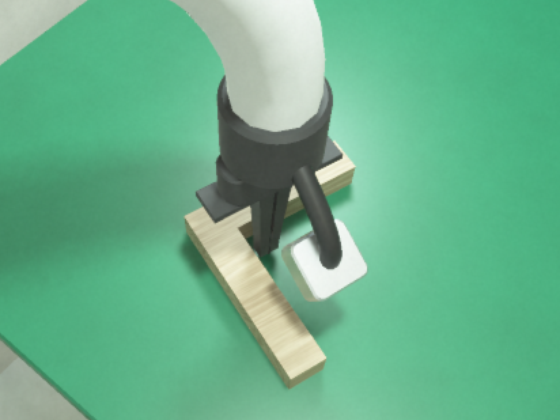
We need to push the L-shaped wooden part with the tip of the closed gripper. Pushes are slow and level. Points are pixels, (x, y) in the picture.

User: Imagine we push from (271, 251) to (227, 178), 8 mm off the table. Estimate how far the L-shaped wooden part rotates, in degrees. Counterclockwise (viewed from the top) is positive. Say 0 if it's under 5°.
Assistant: 0
